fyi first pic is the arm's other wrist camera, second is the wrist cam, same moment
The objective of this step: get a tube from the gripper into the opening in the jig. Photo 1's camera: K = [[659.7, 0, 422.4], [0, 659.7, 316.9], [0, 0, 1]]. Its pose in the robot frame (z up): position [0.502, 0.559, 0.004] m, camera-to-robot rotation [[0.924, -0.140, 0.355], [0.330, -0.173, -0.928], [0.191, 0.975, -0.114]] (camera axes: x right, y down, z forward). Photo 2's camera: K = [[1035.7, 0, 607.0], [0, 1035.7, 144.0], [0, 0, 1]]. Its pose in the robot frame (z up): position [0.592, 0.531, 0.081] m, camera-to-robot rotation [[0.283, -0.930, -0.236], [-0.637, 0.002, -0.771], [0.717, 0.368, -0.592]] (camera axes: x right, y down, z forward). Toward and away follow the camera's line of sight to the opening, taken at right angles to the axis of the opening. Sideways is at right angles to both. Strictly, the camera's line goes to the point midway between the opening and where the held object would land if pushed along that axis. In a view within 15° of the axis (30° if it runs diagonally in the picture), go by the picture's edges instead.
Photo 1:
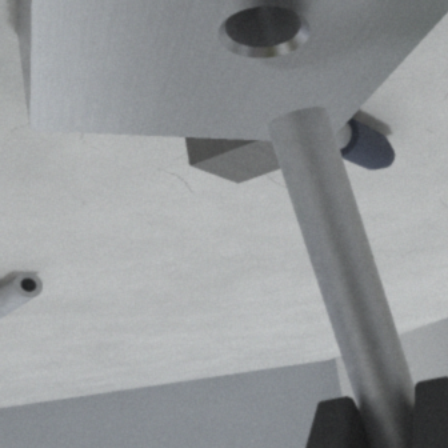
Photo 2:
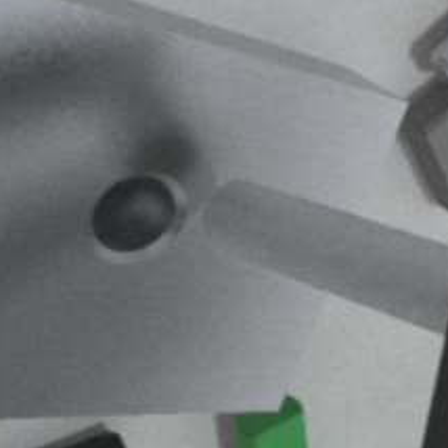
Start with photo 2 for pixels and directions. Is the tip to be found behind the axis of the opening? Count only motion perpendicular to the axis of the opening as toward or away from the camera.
Yes
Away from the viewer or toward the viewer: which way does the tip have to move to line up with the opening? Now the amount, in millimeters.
Toward, 4 mm
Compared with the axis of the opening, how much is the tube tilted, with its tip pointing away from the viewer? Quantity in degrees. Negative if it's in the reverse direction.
-0.5
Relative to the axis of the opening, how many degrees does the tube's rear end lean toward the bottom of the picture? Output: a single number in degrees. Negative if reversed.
-13.2
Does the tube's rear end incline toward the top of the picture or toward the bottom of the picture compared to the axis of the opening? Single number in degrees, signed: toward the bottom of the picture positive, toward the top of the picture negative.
-13.2
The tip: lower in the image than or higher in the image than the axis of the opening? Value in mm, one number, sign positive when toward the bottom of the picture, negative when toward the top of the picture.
-9
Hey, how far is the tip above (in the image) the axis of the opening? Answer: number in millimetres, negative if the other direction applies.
9
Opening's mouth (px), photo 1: (264, 33)
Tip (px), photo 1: (297, 118)
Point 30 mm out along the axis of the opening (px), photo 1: (294, 201)
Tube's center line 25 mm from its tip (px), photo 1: (338, 248)
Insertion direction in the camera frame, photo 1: [-0.19, -0.97, 0.11]
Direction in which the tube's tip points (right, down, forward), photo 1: [-0.30, -0.95, -0.09]
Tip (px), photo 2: (234, 215)
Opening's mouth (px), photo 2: (138, 218)
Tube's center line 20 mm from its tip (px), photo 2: (326, 248)
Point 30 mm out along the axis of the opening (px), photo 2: (237, 307)
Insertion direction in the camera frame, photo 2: [-0.72, -0.37, 0.59]
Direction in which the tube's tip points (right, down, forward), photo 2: [-0.84, -0.20, 0.50]
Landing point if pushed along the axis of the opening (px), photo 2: (198, 186)
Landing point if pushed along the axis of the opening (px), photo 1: (286, 61)
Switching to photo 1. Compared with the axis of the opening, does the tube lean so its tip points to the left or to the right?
Left
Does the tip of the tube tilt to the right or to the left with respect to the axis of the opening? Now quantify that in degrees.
Left, 7.8°
